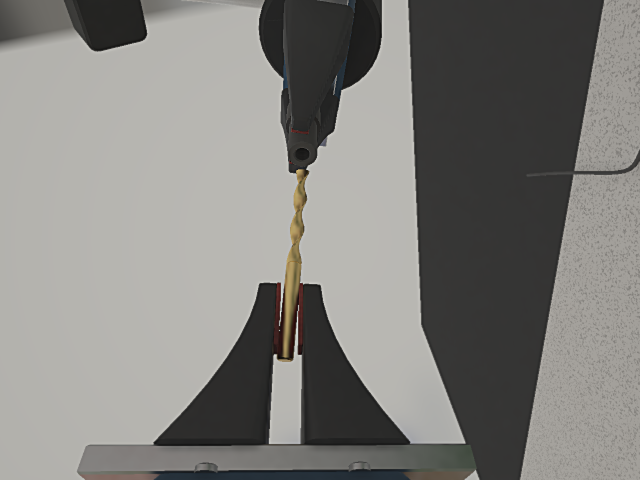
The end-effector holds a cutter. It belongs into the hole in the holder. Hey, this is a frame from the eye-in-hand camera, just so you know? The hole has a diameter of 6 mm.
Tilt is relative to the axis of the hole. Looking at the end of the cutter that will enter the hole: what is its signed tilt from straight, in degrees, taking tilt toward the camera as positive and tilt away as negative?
14°

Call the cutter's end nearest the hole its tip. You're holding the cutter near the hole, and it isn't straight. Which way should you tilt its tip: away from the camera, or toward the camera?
away

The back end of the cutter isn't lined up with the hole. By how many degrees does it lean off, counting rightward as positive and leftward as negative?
-3°

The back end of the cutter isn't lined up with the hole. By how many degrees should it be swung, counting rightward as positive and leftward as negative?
+3°

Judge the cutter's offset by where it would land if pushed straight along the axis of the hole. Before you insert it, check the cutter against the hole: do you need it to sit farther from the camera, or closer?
Closer

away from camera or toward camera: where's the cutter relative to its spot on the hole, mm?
away from camera, 4.9 mm

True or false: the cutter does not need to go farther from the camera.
True
